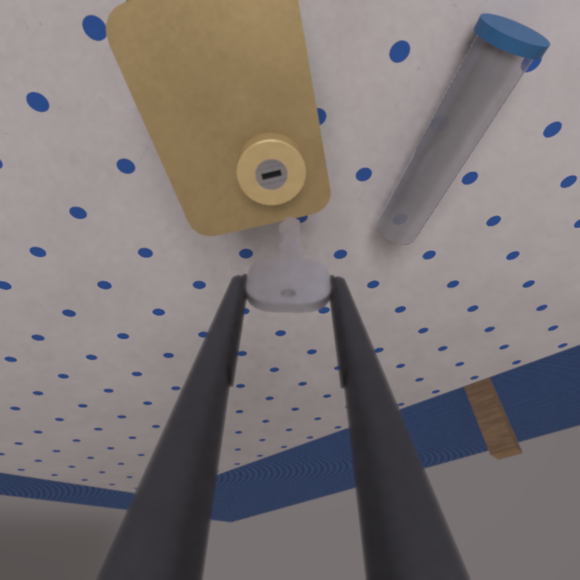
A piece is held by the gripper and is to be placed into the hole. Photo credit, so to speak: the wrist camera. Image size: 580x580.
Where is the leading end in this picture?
[289, 219]

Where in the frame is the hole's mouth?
[271, 174]

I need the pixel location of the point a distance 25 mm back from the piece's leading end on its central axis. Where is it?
[288, 252]

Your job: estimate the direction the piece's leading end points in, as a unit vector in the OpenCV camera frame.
[0.01, -0.57, 0.82]

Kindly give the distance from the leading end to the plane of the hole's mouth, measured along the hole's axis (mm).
28.2 mm

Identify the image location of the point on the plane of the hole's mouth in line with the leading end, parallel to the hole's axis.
[285, 185]

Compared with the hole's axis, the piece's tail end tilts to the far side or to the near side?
near side

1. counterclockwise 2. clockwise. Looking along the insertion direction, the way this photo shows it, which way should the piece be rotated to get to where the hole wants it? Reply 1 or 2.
1

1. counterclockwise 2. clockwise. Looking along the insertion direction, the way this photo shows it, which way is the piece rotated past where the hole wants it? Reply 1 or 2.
2

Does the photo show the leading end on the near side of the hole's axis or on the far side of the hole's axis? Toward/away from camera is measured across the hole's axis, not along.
far side

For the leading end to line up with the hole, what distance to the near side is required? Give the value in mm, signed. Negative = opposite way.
5.4

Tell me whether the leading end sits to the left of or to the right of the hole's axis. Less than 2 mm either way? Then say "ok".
right
